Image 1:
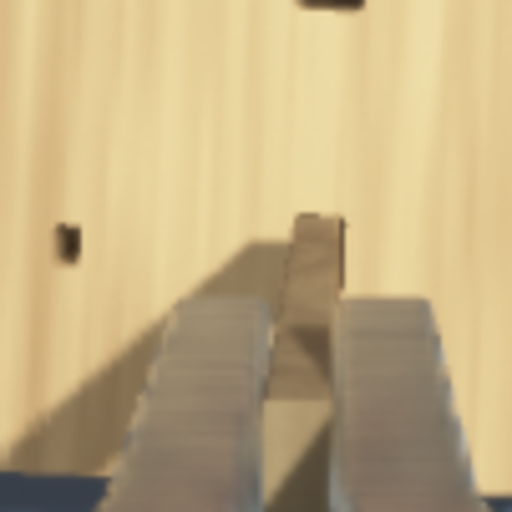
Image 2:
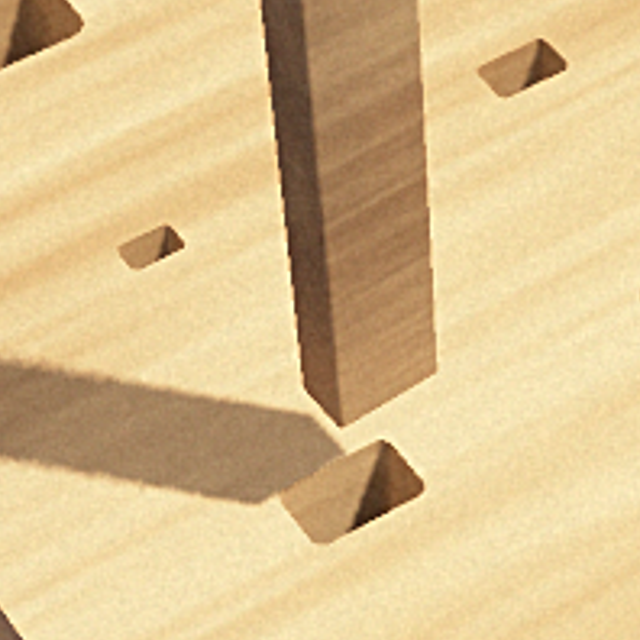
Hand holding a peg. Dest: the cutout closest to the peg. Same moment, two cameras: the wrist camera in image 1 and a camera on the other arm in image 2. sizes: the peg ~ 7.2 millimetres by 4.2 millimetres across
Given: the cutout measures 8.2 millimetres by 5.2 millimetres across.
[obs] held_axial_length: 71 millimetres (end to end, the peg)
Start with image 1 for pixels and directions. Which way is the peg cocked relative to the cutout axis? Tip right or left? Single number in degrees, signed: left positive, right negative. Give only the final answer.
+0.8
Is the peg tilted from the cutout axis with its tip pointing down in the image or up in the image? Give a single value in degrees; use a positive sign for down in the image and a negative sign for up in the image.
-2.3
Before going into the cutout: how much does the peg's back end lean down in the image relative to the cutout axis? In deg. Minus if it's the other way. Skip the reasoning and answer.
+2.3
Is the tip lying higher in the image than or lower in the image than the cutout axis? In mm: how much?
Higher, 1.6 mm
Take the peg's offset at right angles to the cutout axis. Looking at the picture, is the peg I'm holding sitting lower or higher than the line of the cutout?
higher
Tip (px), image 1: (316, 253)
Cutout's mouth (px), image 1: (318, 256)
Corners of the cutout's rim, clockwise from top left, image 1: (293, 213), (346, 215), (343, 299), (289, 297)
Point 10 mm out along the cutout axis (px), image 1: (314, 271)
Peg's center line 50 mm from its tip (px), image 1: (304, 378)
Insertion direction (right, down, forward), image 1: [0.01, 0.01, 1.00]
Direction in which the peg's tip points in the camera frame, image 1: [0.00, -0.03, 1.00]
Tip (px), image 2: (370, 378)
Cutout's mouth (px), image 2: (351, 491)
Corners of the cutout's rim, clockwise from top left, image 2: (273, 493), (384, 435), (430, 490), (318, 549)
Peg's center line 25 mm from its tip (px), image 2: (346, 83)
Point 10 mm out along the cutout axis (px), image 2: (346, 387)
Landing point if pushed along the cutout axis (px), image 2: (374, 481)
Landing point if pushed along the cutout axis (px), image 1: (319, 240)
